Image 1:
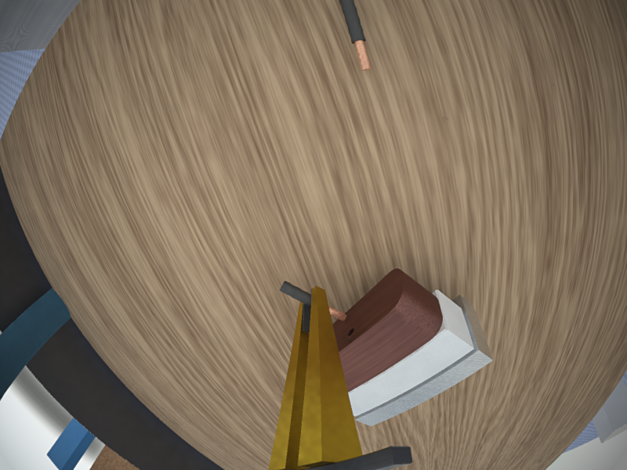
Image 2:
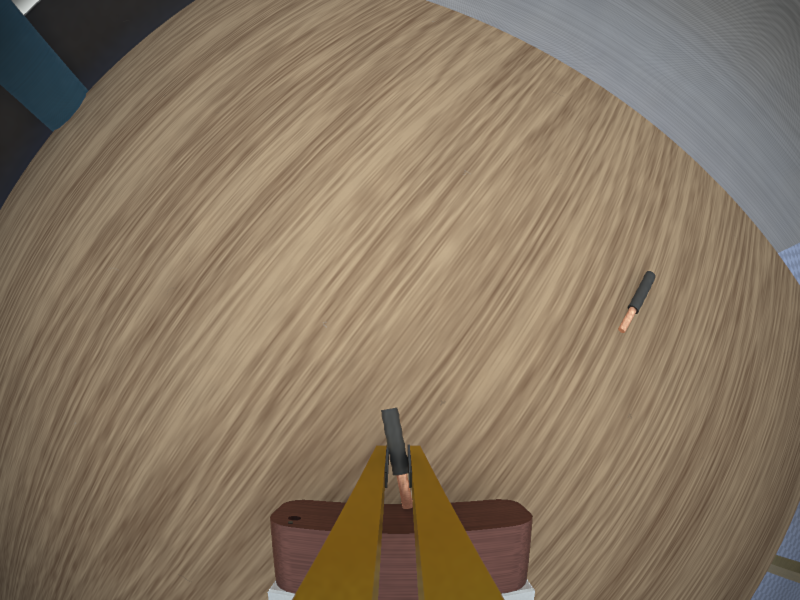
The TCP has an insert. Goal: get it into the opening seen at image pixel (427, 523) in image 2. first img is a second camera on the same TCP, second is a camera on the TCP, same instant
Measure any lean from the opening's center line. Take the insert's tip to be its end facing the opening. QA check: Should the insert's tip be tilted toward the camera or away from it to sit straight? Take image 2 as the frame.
The tip should be tilted 3° away from the camera.

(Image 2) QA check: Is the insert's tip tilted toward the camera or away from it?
The tip is tilted 3° toward the camera.

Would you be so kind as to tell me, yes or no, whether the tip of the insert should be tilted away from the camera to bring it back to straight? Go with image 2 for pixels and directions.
Yes

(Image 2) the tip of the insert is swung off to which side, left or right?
right

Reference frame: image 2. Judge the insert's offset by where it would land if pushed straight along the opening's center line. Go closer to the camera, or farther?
Closer.

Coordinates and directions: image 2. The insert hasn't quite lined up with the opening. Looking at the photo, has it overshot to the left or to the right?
It has overshot to the left.

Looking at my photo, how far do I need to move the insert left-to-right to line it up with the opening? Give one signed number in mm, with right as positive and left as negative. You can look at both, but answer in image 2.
+7.5 mm
